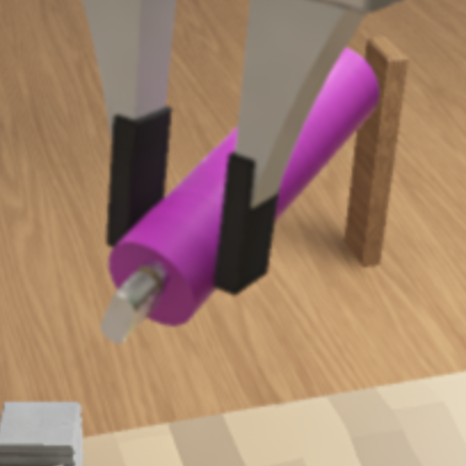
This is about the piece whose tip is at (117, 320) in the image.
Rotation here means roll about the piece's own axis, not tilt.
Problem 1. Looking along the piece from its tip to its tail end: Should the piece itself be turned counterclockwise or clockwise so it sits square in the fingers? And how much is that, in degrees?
Counterclockwise, 25°
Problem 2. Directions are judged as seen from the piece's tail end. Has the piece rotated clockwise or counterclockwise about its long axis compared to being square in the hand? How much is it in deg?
Counterclockwise, 25°
